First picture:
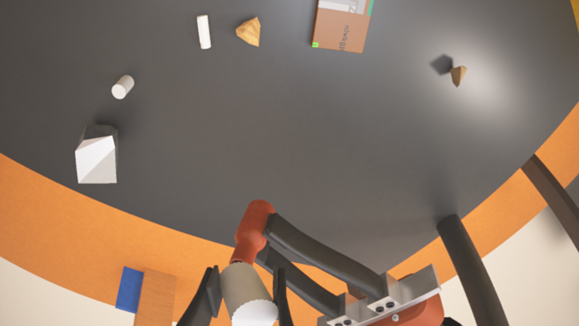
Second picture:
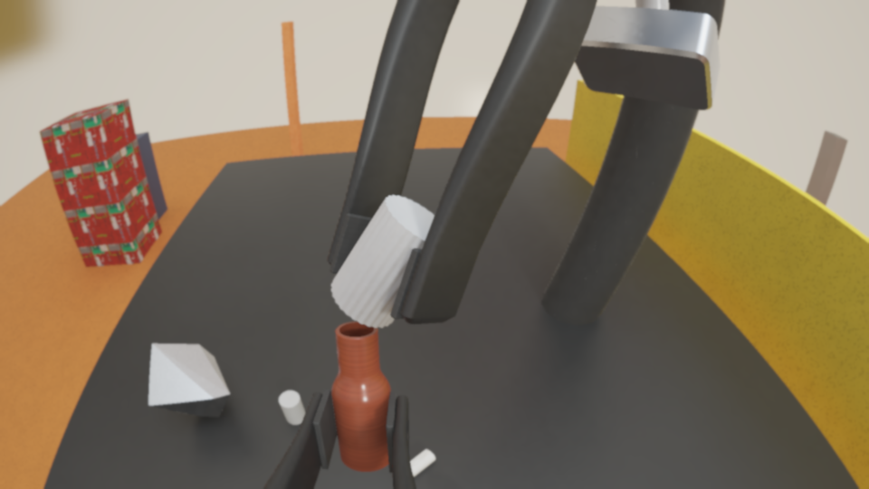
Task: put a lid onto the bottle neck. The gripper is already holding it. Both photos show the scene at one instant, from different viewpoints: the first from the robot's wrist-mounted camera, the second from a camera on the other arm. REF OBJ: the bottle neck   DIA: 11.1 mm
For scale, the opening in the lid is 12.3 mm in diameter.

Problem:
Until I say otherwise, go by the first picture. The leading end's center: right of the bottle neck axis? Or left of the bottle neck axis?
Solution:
Right

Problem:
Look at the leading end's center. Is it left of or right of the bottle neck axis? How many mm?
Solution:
1.2 mm right

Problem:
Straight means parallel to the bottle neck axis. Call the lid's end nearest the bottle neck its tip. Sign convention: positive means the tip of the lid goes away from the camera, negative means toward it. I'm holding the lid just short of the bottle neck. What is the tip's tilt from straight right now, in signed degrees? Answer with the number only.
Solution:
27

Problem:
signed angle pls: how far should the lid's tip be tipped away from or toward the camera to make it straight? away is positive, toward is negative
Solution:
-27°

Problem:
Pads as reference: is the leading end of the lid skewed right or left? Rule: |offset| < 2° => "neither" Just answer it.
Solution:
Left

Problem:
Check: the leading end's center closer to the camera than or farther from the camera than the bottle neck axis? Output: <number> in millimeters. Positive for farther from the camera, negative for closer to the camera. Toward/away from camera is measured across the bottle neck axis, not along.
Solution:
-1.9

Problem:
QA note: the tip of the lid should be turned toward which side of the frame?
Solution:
Right

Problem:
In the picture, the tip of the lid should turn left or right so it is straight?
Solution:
right

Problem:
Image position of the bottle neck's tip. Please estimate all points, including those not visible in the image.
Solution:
(239, 266)

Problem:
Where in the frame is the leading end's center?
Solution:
(238, 278)

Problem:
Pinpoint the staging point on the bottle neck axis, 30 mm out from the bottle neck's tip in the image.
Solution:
(219, 320)

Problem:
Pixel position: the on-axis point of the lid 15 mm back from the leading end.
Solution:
(247, 299)

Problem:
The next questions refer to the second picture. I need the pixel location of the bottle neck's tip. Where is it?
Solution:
(356, 329)

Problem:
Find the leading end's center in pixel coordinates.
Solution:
(363, 300)

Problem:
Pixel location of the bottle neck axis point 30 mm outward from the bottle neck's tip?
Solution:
(351, 213)

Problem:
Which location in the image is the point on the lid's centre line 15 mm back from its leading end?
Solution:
(394, 256)

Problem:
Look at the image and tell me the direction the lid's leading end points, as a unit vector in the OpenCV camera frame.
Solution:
[-0.56, 0.74, 0.37]

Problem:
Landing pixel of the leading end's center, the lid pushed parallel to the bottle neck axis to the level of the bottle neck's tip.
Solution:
(364, 330)

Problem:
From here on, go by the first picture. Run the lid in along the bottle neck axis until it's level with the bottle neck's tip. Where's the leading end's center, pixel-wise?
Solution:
(243, 265)
